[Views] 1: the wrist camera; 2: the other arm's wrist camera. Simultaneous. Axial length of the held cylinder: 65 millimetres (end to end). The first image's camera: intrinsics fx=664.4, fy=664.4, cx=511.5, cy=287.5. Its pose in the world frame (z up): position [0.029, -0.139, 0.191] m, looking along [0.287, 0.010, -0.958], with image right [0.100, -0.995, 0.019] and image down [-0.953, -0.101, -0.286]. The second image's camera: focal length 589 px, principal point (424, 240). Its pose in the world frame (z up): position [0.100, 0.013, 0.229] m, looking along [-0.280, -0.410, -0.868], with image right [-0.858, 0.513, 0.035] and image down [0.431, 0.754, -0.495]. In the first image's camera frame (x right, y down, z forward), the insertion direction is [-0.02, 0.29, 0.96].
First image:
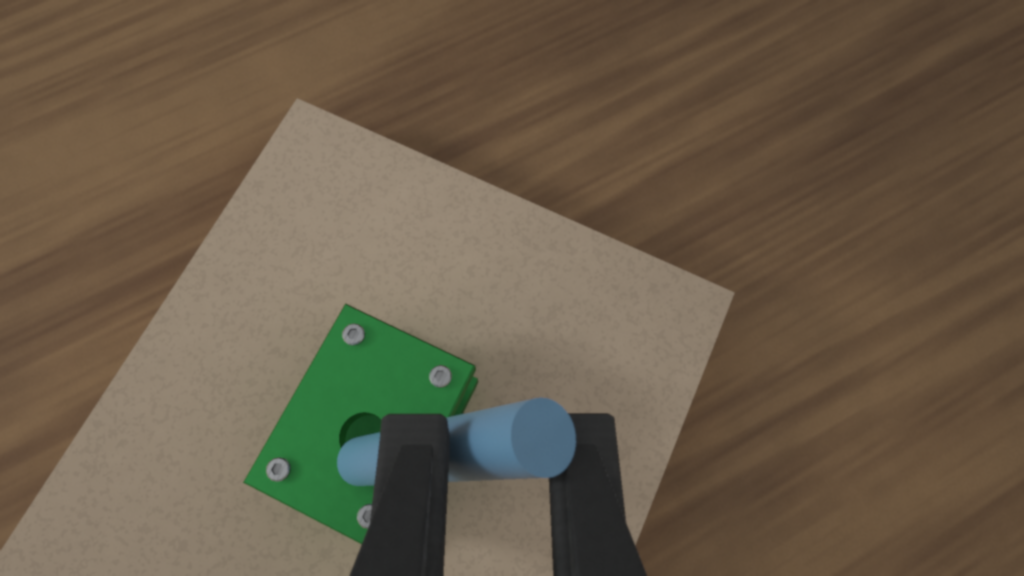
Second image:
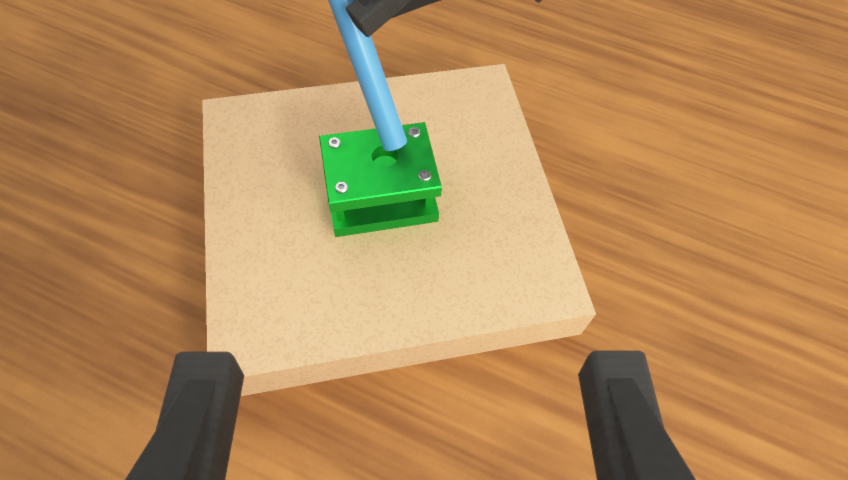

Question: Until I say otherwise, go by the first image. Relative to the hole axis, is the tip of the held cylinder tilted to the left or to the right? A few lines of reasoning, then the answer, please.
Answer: Tip at (360, 461)
50 mm back along its center line: (482, 445)
If it were straight, that would be at (283, 447)
The difference has a component of 189.7 px to the right
At about 7.45 px/mm, that's 189.7 / 7.45 = 25.5 mm
Its rear end leans asin(25.5 / 50) = 31° that way, so its tip points to the left
So: Left
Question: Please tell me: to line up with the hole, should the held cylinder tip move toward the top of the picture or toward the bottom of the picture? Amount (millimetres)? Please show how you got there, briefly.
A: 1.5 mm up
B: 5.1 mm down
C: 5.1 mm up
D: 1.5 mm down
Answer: Tip at (360, 461), hole at (363, 436)
Gap along the axis ≈ 3.0 mm
Pushed straight in, it lands at (363, 461)
Its miss has a component of 25.2 px toward the bottom of the picture
Scale that way ≈ 4.98 px/mm
Offset = 25.2 / 4.98 = 5.1 mm
So: C
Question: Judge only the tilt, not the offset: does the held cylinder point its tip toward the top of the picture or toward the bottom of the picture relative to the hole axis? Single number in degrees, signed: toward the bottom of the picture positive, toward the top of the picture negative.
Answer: +1
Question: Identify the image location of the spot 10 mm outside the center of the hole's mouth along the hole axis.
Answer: (353, 432)
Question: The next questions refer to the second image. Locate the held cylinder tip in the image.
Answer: (395, 144)
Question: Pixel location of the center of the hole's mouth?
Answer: (384, 155)
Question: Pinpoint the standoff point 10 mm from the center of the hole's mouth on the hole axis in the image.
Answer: (384, 139)
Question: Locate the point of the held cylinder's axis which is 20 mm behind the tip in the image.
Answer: (377, 95)
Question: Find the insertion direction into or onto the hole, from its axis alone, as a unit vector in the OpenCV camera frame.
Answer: [-0.03, 0.49, 0.87]
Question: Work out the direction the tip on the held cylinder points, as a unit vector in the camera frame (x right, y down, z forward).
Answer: [0.28, 0.78, 0.56]
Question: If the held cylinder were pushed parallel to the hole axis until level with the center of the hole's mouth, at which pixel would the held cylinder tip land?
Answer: (395, 149)
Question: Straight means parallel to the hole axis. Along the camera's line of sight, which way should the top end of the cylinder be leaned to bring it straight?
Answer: Toward the camera
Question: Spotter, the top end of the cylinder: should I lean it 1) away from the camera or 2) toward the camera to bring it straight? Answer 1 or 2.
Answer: 2
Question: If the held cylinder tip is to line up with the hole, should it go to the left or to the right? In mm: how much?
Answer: 4.0 mm left
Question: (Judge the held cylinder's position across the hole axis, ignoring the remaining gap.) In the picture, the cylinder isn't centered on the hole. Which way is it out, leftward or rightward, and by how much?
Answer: Rightward, 4.0 mm
